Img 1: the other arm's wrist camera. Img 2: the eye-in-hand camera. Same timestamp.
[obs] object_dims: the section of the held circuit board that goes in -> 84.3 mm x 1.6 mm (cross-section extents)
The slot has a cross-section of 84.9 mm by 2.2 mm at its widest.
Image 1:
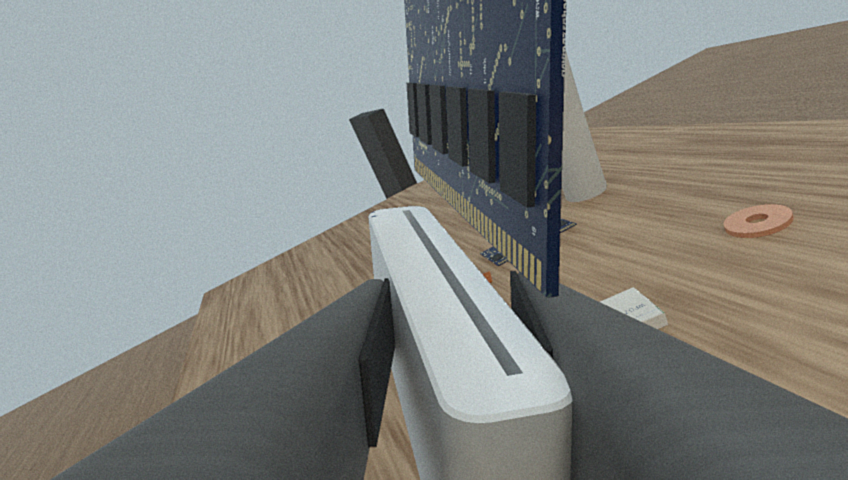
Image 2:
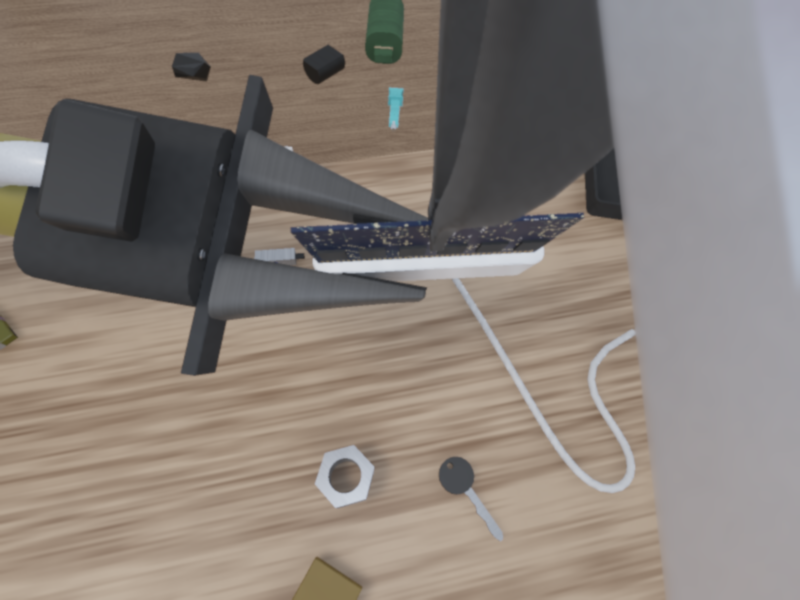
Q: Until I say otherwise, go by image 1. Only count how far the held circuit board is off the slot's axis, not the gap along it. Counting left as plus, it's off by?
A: -3.9 mm

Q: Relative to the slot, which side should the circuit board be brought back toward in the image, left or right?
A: Left

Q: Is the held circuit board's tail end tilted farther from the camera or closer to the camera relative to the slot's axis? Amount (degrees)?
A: 0.0 degrees

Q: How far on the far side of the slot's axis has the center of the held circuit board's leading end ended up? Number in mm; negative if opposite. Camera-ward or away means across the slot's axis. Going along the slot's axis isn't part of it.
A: -2.6

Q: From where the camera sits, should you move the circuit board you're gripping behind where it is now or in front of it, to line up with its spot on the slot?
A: Behind

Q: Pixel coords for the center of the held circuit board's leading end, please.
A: x=458, y=209

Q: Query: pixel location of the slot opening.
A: x=440, y=261

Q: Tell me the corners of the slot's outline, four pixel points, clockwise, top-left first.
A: x=402, y=212, x=410, y=211, x=519, y=367, x=503, y=369

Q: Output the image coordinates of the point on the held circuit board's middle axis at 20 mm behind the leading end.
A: x=454, y=99

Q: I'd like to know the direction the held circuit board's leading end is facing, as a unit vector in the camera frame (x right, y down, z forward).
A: [0.05, 0.95, 0.31]

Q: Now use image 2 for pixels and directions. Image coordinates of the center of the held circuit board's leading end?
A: x=426, y=256

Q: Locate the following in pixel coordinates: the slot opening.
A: x=432, y=253

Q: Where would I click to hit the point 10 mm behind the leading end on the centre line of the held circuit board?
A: x=428, y=250

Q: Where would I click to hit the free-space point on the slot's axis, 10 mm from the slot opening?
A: x=434, y=248

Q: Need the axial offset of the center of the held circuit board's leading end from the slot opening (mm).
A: 11.3

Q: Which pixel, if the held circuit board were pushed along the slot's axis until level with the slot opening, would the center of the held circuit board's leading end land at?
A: x=424, y=261

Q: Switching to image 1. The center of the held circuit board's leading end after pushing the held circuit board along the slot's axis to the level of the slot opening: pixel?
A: x=460, y=265
